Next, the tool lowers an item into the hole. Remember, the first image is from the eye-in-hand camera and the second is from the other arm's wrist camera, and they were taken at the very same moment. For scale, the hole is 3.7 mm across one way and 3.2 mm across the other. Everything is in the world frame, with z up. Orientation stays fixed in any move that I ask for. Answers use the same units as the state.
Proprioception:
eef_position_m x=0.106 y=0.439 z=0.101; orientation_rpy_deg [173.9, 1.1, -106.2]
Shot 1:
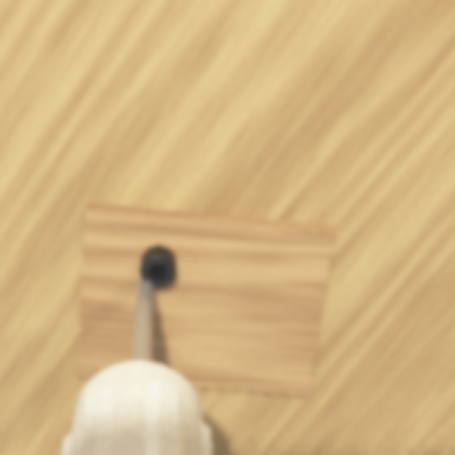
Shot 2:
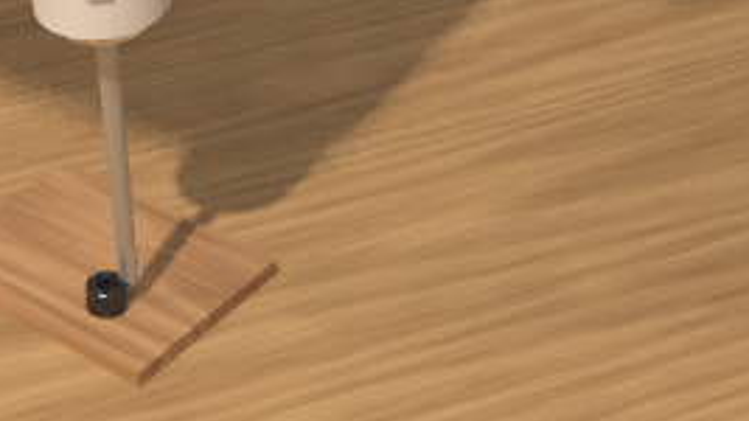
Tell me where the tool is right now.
x=0.106 y=0.439 z=0.101

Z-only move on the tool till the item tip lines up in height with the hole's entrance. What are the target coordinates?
x=0.106 y=0.439 z=0.101

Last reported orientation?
[173.9, 1.1, -106.2]

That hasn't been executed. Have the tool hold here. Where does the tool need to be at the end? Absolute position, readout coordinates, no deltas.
x=0.106 y=0.439 z=0.101
